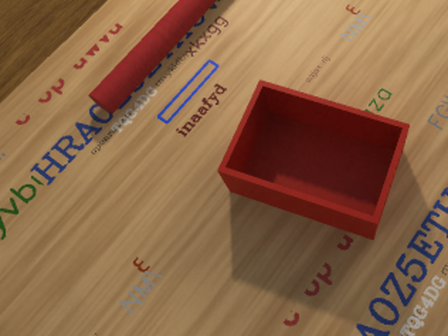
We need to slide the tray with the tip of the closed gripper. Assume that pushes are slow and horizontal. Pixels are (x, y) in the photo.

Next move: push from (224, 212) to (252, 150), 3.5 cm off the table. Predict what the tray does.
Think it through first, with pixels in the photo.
In the photo, it goes mostly up.
The center of mass is at (316, 162). Projected to the push's height, it's at (315, 151).
The push's line passes left of the center of mass.
Pushing up, left of the center of mass, turns it clockwise.
Answer: It slides, and turns clockwise by about 25° (seen from above).
